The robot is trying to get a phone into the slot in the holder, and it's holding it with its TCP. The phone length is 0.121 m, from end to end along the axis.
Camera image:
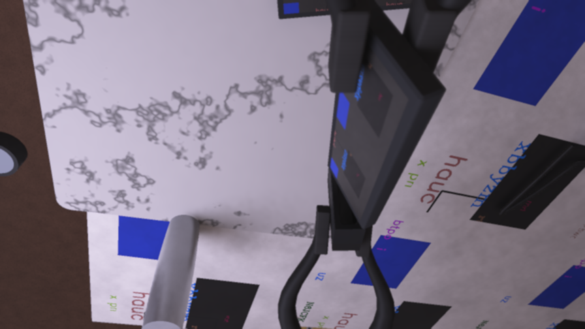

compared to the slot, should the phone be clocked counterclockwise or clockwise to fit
clockwise

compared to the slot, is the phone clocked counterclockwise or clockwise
counterclockwise

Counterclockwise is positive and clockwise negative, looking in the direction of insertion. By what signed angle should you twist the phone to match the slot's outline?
-24°

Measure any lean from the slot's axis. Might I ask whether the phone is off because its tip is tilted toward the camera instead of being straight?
No

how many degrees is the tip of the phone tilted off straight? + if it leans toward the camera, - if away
-7°

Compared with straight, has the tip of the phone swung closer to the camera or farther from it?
farther

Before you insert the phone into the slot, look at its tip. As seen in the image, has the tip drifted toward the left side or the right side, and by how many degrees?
The left side, 2 degrees

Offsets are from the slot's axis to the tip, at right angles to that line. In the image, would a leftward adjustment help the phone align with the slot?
Yes

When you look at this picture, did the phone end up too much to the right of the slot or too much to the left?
right

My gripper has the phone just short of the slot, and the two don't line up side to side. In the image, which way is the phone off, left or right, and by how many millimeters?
Right, 2.9 mm

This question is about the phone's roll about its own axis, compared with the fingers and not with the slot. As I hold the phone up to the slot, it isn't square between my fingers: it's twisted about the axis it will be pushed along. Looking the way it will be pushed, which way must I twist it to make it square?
Clockwise

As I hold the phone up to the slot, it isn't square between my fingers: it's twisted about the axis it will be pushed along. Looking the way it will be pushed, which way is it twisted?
Counterclockwise

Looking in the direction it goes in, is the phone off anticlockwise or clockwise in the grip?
anticlockwise

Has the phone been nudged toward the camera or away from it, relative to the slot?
Toward it

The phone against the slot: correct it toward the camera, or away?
away
